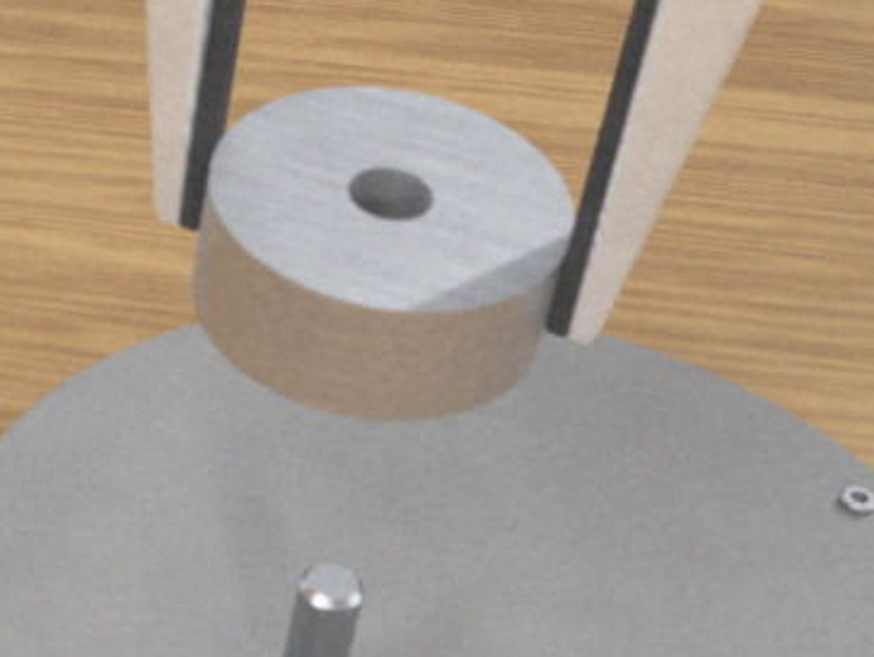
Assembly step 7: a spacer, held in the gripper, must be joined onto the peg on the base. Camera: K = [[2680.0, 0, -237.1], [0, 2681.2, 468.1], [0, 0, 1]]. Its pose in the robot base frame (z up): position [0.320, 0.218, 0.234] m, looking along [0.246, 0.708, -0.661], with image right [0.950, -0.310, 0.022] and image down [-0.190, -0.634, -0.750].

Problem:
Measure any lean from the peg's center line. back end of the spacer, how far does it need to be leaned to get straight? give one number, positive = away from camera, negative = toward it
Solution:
+3°
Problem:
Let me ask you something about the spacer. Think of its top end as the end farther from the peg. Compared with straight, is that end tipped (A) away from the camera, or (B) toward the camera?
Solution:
B
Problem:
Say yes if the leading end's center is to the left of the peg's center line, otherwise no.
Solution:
yes
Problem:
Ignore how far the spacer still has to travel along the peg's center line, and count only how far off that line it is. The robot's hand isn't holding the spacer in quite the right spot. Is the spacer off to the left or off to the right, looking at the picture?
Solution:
It's off to the left.
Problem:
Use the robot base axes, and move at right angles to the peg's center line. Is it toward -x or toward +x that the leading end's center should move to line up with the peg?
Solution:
+x
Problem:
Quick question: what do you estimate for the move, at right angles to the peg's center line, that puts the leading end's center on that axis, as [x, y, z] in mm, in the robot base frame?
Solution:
[2.3, -1.7, 0.0]
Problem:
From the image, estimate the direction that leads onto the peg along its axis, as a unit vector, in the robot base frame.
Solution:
[0.00, 0.00, -1.00]
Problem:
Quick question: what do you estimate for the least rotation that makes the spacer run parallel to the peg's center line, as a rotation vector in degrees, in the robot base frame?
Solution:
[-2, 1, 0]
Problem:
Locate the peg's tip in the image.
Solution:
(332,581)
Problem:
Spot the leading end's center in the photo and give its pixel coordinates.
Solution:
(365,304)
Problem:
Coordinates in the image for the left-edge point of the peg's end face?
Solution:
(307,576)
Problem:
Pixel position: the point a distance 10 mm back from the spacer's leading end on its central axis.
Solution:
(383,226)
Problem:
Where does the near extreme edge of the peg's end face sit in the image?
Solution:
(329,598)
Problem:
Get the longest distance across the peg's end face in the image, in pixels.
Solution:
52 px
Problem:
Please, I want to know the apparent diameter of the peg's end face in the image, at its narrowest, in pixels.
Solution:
34 px
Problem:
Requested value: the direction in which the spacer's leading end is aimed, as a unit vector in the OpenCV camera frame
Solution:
[-0.02, 0.72, 0.70]
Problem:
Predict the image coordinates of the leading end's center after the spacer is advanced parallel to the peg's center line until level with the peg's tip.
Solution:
(306,575)
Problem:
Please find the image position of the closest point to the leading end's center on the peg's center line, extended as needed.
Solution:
(393,311)
